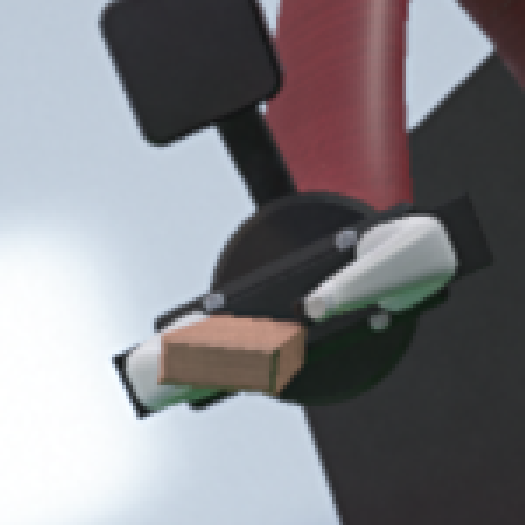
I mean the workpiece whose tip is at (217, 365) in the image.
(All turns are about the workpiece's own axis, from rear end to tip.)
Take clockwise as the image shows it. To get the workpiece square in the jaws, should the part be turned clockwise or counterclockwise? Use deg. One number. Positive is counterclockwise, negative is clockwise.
29
